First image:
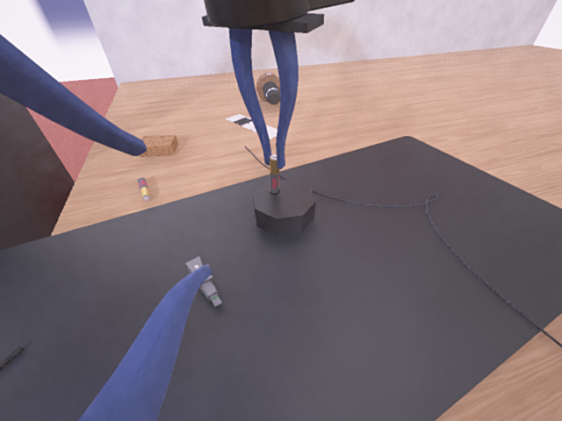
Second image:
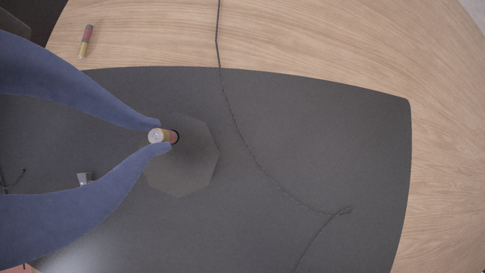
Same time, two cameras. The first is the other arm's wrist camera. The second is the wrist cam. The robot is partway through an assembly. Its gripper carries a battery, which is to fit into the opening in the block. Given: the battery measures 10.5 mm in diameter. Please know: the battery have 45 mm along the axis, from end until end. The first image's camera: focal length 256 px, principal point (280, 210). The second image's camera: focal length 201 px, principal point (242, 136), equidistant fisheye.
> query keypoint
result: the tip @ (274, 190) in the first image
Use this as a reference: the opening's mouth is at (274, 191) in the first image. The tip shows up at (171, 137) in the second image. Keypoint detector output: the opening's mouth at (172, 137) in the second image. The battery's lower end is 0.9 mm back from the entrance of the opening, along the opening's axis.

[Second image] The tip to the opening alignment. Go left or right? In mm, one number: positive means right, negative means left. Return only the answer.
0
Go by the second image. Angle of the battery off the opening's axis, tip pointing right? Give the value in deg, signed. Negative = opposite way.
-1.1
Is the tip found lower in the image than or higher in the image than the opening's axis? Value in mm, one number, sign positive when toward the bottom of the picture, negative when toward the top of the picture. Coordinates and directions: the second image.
0
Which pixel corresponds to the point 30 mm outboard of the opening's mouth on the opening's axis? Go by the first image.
(273, 168)
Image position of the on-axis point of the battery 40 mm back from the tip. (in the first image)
(274, 160)
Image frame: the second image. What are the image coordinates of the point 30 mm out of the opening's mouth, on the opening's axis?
(161, 134)
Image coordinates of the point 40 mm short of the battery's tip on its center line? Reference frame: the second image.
(157, 136)
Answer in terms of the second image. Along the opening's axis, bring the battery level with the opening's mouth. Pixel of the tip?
(171, 137)
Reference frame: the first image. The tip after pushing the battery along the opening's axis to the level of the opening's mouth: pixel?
(274, 191)
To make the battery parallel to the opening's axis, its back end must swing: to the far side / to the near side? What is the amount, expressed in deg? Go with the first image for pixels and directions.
Far side, 1.5°
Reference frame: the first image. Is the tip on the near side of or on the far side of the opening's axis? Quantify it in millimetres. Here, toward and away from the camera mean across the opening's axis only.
0 mm
